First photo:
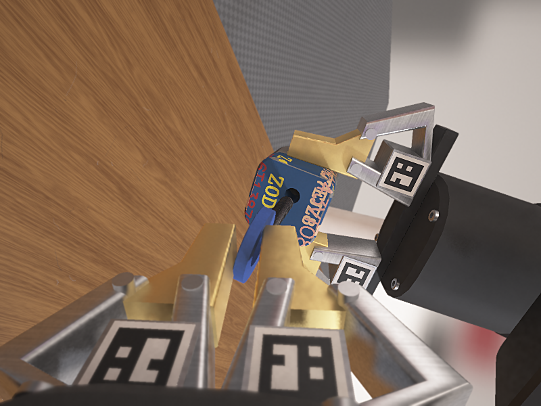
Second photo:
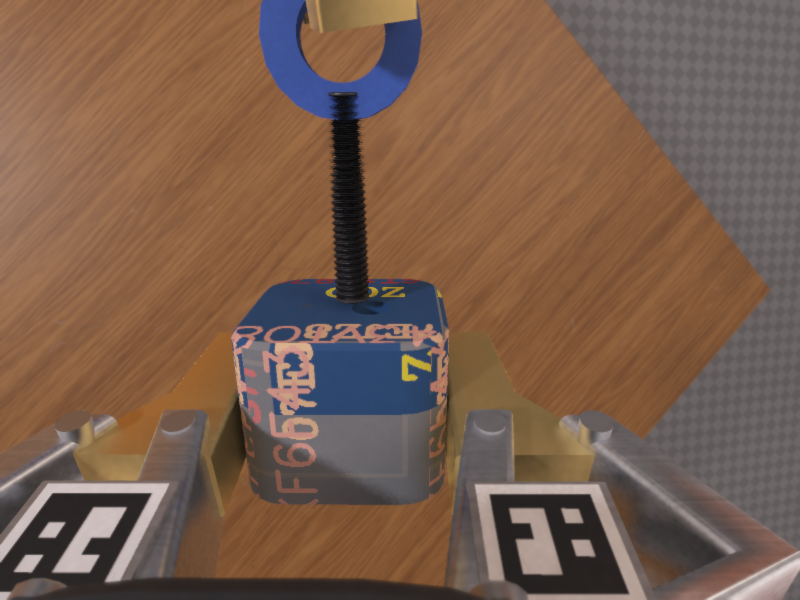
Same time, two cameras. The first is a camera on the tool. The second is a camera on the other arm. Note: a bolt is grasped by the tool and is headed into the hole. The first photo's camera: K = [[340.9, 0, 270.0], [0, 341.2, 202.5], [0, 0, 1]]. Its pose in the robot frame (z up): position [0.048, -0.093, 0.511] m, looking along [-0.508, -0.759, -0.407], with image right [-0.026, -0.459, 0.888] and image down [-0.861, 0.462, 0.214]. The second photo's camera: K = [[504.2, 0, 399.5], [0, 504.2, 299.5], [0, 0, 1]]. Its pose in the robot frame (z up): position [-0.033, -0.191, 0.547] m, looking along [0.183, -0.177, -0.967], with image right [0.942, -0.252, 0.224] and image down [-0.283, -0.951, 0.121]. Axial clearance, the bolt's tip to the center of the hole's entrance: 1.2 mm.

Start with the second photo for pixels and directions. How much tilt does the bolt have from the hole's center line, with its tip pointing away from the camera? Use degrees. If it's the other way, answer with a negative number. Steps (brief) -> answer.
If it were straight, the bolt would be seen about 71° from end-on
It's seen about 72° from end-on
Its rear end leans 72 - 71 = 1° further from the camera, so its tip points nearer to the camera
Answer: -1
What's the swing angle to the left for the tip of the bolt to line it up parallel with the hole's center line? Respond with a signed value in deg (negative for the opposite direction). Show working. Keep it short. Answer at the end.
Tip at (352, 298)
30 mm back along its center line: (345, 116)
If it were straight, that would be at (345, 116)
The difference has a component of 0.4 px to the left
At about 6.45 px/mm, that's 0.4 / 6.45 = 0.1 mm
Its rear end leans asin(0.1 / 30) = 0° that way
Answer: 0
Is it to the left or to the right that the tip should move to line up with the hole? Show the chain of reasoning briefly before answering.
Tip at (352, 298), hole at (371, 307)
Gap along the axis ≈ 1.2 mm
Pushed straight in, it lands at (352, 305)
Its miss has a component of 18.1 px to the left
Scale that way ≈ 5.74 px/mm
Offset = 18.1 / 5.74 = 3.2 mm
Answer: Right
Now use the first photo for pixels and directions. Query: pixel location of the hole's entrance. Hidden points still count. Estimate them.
(292, 195)
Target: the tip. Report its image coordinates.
(286, 202)
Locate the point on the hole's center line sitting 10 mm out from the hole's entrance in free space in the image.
(286, 203)
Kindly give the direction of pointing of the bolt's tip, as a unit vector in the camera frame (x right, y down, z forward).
[0.28, -0.31, 0.91]
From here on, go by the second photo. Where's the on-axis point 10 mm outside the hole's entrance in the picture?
(369, 251)
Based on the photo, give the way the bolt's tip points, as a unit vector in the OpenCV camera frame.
[0.01, 0.95, 0.31]
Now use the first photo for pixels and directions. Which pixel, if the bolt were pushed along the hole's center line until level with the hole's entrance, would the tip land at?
(287, 201)
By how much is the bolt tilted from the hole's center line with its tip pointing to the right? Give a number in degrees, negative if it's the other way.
1
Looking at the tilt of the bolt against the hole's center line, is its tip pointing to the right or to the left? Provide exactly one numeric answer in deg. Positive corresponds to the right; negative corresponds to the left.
1
